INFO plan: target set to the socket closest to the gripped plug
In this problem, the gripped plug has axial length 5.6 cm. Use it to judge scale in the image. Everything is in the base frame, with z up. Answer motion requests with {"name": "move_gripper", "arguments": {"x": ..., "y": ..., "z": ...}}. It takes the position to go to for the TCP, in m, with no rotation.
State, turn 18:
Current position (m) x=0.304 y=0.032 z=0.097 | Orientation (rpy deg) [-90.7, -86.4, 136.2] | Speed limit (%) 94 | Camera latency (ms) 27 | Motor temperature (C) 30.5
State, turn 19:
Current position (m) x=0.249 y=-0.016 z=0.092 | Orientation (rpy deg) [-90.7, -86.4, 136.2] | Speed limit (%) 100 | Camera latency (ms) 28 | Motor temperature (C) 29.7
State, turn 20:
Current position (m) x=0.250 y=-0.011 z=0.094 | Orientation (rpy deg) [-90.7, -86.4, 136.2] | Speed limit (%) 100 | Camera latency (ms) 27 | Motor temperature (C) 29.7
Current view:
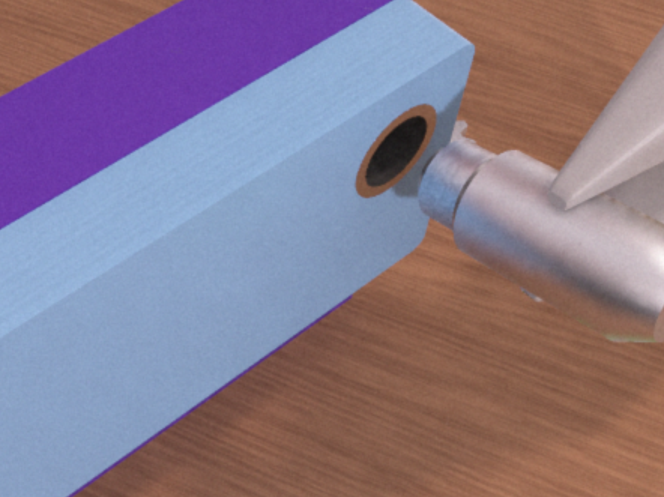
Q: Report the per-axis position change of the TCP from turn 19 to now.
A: x=0.001 y=0.005 z=0.002

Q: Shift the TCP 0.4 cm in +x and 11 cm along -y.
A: {"name": "move_gripper", "arguments": {"x": 0.254, "y": -0.121, "z": 0.094}}
